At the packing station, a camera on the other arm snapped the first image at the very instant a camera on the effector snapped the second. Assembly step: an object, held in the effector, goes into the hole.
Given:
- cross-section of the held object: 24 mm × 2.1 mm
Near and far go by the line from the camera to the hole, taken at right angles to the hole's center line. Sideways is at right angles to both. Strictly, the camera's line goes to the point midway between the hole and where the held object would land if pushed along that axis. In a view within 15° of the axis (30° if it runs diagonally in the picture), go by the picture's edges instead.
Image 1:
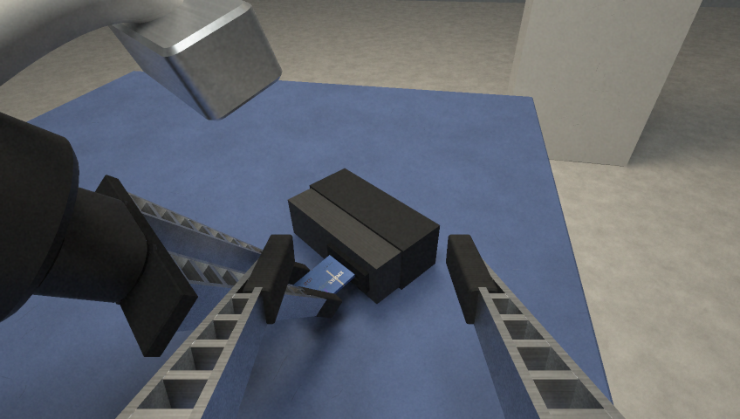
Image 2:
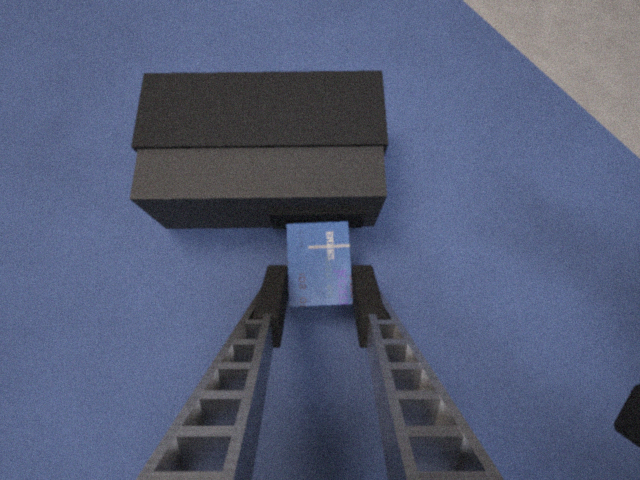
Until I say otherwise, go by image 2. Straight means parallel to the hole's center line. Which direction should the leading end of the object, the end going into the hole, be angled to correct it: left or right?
right
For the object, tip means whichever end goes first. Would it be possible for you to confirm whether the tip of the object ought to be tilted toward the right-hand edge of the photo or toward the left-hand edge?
It ought to be tilted toward the right-hand edge.
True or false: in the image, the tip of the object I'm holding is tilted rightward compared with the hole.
False
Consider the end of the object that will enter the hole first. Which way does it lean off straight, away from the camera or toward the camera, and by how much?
Toward the camera, 9°
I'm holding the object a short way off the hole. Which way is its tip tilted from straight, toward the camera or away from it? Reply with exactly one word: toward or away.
toward
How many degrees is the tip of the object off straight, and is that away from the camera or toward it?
9°, toward the camera
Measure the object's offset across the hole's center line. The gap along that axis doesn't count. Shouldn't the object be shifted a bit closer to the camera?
No
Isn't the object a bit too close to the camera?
Yes
